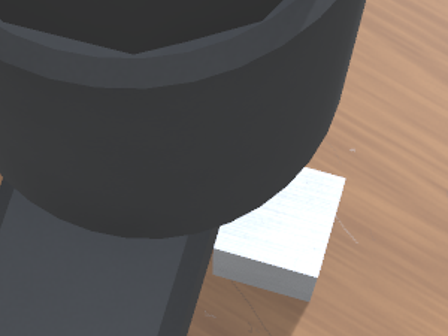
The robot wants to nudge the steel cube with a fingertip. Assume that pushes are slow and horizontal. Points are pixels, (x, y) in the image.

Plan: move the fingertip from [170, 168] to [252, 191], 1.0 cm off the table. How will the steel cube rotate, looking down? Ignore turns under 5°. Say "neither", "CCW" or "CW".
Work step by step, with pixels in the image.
In the image, it goes mostly right.
The center of mass is at [277, 227]. Projected to the push's height, it's at [276, 231].
The push's line passes above the center of mass.
Pushing right, above the center of mass, turns it clockwise.
Answer: CW
